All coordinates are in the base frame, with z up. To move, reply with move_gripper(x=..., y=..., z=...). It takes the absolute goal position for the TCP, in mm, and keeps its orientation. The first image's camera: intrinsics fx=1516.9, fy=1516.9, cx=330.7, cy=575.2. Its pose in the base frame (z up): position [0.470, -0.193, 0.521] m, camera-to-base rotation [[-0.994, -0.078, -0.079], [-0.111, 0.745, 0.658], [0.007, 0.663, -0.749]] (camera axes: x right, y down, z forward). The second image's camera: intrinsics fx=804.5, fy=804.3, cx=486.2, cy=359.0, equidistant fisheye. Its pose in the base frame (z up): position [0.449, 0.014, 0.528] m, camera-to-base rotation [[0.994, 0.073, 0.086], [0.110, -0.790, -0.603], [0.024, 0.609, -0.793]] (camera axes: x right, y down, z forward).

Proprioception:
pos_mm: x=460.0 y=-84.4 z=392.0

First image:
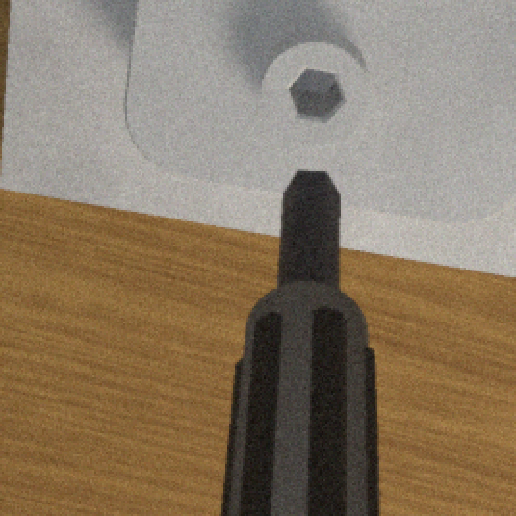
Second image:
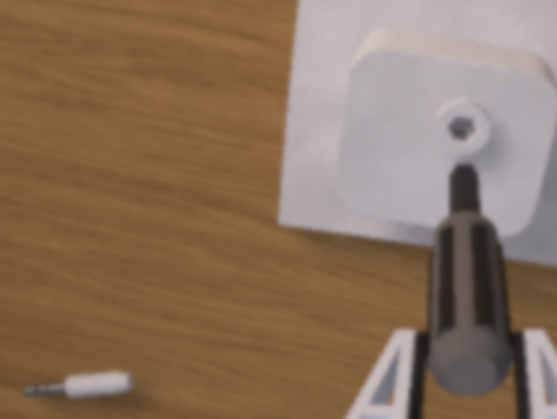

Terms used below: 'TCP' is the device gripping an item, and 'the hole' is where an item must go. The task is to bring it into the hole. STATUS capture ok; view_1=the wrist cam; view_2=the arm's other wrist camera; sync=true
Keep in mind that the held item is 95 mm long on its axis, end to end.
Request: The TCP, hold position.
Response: move_gripper(x=460.0, y=-84.4, z=392.0)
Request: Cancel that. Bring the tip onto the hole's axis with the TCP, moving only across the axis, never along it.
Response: move_gripper(x=459.4, y=-84.1, z=392.0)
